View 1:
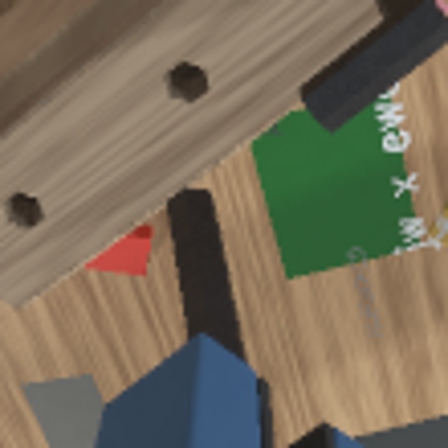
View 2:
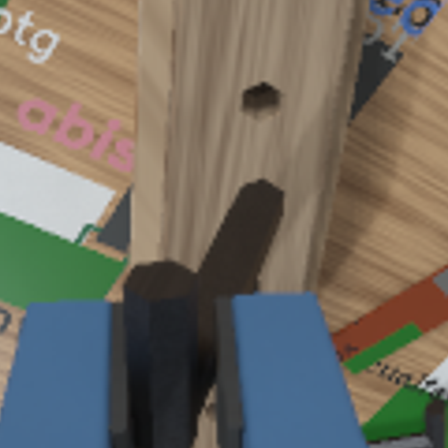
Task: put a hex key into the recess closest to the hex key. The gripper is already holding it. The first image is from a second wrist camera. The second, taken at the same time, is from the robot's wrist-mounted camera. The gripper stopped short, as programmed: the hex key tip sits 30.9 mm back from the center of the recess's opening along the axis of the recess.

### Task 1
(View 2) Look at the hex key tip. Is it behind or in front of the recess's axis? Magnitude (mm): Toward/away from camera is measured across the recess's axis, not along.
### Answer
in front, 3 mm
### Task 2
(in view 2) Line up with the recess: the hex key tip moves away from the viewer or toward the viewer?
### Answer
away
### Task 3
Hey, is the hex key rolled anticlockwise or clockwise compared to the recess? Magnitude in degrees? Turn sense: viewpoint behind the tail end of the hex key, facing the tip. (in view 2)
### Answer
anticlockwise, 4.8°
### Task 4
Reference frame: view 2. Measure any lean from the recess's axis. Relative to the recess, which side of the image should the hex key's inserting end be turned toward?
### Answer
Left
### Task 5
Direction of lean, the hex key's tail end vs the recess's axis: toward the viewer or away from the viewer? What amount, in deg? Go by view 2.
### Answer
toward, 10.5°
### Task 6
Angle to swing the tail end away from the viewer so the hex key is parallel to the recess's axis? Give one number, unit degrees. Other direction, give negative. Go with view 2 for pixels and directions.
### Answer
+10.5
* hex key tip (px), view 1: (190, 201)
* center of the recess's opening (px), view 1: (187, 82)
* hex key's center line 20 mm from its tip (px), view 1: (211, 317)
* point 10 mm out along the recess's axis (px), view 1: (186, 110)
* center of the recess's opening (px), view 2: (262, 102)
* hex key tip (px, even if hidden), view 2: (262, 199)
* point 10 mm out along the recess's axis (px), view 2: (268, 133)
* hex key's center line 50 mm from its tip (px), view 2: (156, 428)
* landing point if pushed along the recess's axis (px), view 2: (244, 91)
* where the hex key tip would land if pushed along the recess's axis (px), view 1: (191, 102)
